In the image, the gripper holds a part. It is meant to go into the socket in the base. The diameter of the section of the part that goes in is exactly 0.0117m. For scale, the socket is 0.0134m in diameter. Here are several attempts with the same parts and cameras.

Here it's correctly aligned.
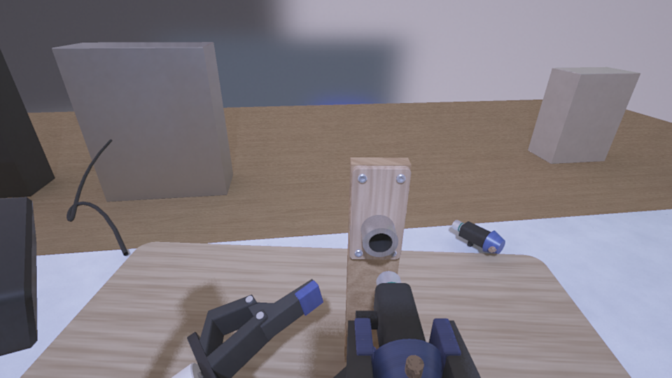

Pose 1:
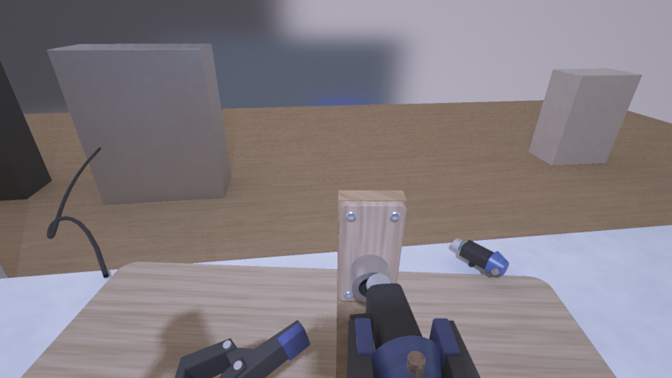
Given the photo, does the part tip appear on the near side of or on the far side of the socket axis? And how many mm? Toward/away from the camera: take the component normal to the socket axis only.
near side, 4.3 mm
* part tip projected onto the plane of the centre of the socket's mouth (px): (377, 280)
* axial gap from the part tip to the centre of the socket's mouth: 0.7 mm

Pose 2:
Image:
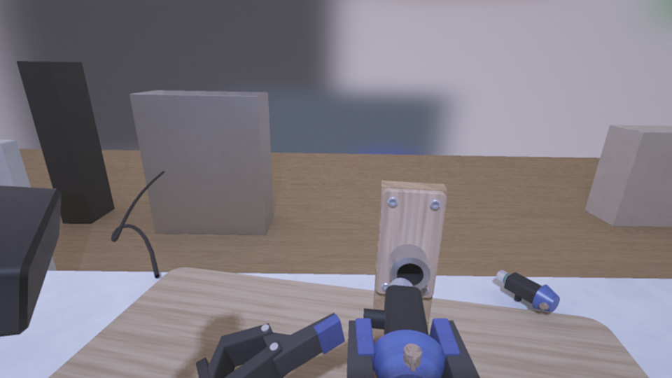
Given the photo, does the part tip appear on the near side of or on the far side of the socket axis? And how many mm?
far side, 1.9 mm
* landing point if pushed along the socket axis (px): (400, 278)
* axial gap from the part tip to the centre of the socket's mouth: 6.7 mm

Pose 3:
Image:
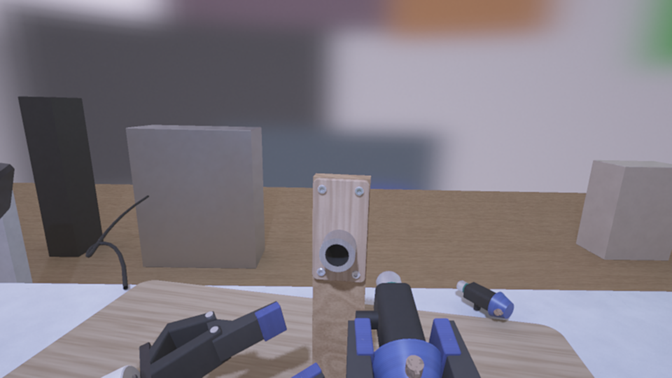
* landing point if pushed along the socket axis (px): (386, 260)
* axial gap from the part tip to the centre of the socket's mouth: 20.4 mm
